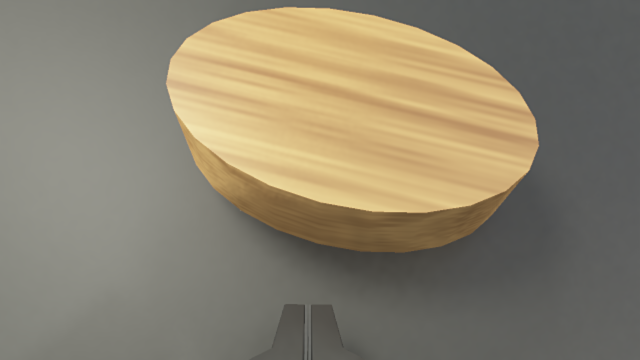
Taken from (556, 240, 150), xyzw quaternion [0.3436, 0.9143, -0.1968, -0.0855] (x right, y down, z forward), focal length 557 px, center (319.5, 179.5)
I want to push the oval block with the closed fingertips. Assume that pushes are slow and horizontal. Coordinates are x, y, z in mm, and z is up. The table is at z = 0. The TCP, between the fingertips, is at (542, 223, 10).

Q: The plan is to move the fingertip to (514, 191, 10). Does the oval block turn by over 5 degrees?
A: Yes.
